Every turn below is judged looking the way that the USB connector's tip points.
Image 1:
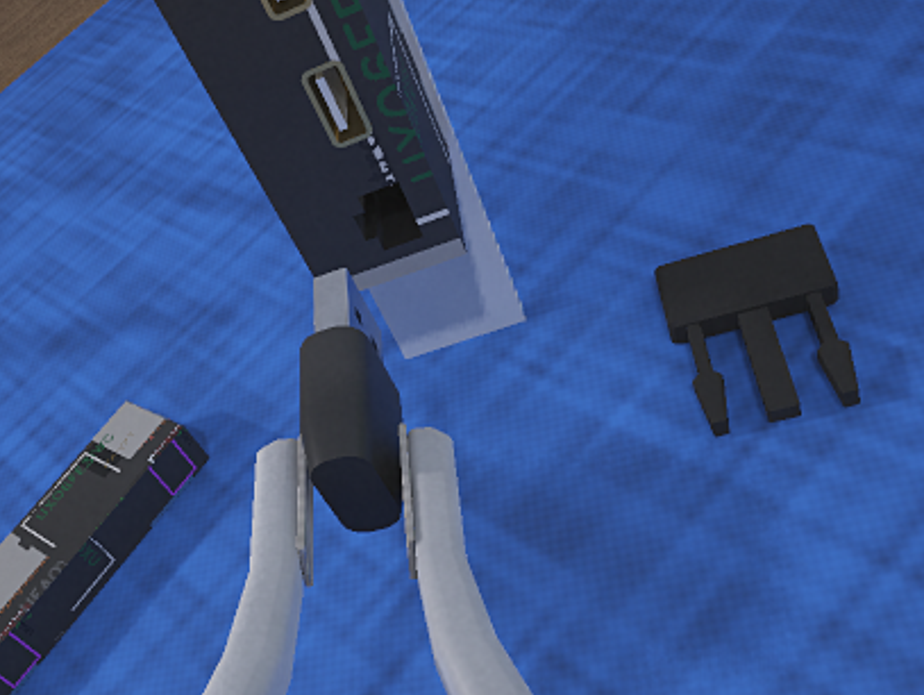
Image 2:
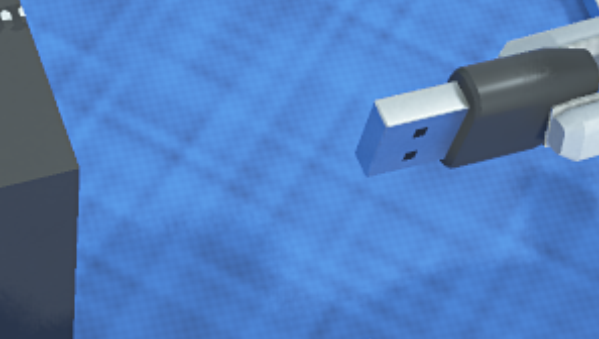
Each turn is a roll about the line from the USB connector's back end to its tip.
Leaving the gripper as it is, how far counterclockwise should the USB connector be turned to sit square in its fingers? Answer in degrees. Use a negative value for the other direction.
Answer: -17

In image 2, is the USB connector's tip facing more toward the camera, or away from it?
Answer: Toward
